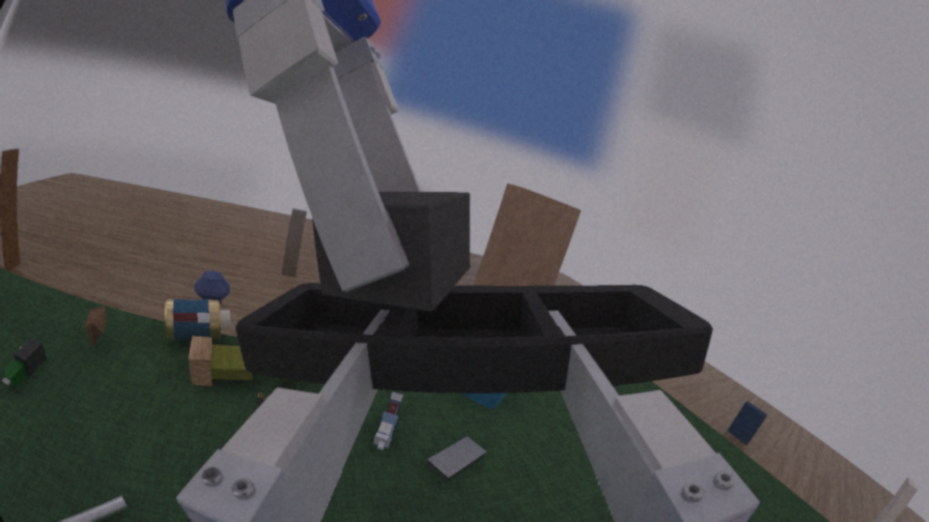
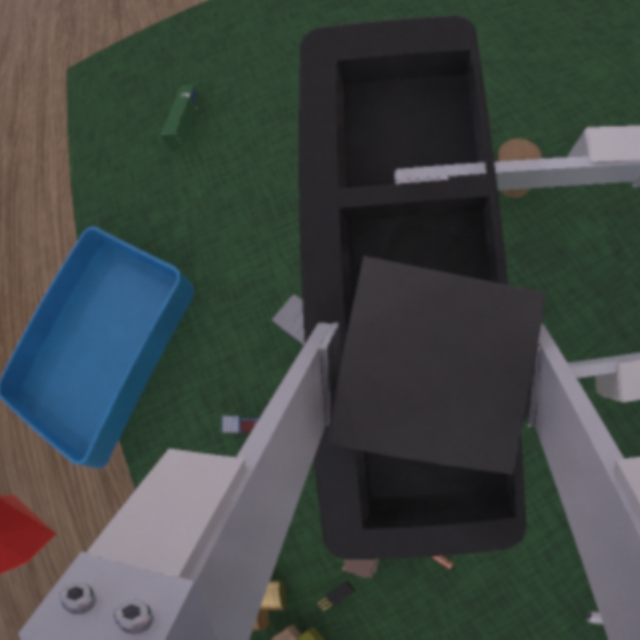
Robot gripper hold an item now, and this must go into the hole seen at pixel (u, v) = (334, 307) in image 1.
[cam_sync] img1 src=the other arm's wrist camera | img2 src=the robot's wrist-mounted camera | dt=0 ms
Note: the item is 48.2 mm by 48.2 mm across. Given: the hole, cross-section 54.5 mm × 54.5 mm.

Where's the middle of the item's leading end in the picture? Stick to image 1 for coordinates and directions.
(400, 281)

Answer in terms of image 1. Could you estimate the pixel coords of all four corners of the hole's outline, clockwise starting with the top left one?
(254, 325), (309, 289), (402, 291), (374, 334)

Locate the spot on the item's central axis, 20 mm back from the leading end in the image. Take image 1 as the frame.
(398, 236)

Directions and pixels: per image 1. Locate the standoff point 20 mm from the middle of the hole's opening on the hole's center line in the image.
(330, 264)

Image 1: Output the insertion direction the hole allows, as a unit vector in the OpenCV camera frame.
[0.00, 0.98, 0.20]

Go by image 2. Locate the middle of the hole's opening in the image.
(433, 453)

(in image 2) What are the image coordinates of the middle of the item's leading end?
(426, 362)

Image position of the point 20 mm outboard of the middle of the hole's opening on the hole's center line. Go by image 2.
(434, 467)

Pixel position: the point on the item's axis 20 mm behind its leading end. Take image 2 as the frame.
(433, 365)

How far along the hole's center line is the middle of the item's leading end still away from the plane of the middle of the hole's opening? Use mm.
12.9 mm

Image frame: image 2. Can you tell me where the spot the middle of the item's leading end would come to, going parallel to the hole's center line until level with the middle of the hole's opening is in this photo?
(426, 361)

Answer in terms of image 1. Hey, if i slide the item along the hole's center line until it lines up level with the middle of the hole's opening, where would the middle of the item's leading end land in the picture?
(402, 310)

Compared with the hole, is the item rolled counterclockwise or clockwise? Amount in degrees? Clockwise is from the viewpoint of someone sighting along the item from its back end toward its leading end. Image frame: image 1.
15.5° clockwise

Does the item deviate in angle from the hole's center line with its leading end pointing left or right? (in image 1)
Right

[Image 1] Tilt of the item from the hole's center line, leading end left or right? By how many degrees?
2.2° right

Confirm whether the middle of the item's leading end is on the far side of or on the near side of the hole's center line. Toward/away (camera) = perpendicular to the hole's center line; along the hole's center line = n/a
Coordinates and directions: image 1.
Near side

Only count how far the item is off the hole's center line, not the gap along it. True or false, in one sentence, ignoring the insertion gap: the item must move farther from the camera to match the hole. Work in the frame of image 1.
True, it must move farther from the camera.

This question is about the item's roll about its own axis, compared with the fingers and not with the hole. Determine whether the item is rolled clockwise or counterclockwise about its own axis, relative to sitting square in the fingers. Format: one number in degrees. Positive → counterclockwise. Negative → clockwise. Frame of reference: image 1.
-10.8

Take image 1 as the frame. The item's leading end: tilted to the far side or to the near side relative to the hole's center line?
Far side

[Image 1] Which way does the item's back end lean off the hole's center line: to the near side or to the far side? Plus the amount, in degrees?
5.2° to the near side

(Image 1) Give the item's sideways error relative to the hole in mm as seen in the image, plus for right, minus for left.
+30.7 mm

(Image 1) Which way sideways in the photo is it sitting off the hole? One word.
right

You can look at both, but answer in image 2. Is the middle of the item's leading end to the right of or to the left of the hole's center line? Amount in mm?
2.4 mm left
